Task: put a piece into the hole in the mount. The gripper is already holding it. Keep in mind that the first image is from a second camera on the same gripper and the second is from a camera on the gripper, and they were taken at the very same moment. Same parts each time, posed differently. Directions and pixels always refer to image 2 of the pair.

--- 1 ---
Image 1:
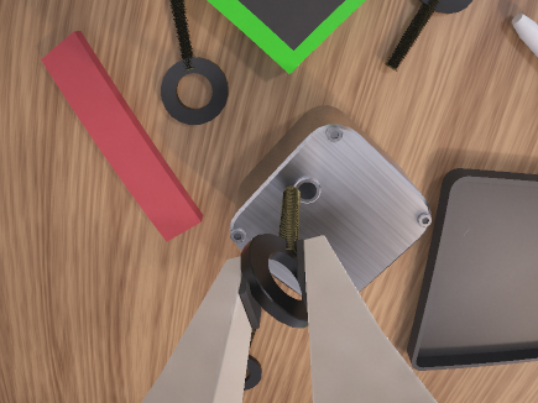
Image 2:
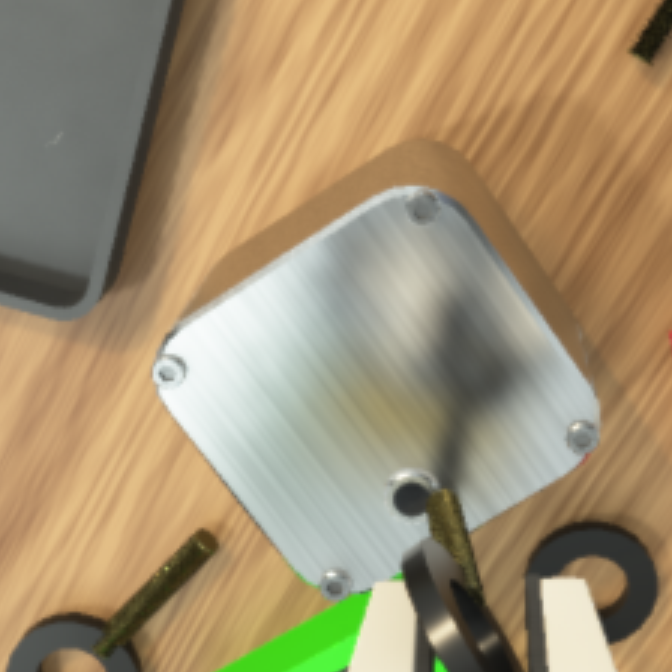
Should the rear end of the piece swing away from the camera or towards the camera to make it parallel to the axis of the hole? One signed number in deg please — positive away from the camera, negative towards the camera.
9
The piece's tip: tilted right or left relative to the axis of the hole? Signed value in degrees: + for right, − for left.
-5
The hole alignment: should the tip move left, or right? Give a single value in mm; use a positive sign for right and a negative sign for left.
-5.2
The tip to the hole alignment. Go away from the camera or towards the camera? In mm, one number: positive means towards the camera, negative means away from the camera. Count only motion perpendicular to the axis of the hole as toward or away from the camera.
0.4
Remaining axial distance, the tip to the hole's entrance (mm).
0.6 mm

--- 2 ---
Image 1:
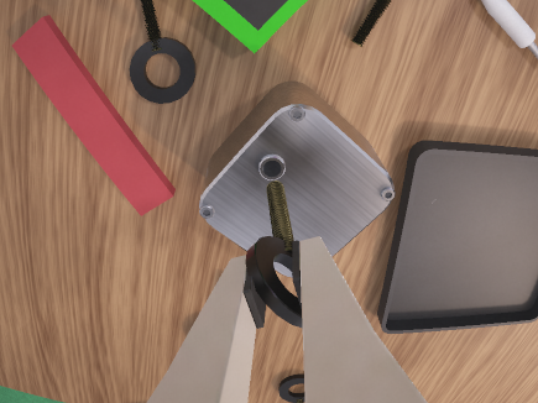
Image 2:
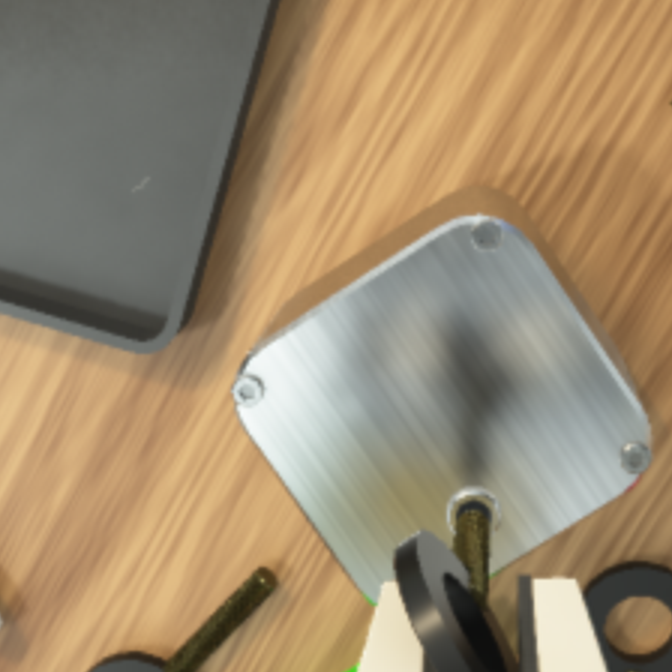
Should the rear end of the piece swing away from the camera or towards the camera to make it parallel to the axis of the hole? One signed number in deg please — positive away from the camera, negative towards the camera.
8
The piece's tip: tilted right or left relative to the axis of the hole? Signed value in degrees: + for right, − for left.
1
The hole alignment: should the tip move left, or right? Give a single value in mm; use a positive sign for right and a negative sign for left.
0.1
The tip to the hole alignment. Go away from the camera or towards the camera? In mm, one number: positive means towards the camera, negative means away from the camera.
-2.6
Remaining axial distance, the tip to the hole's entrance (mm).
9.5 mm
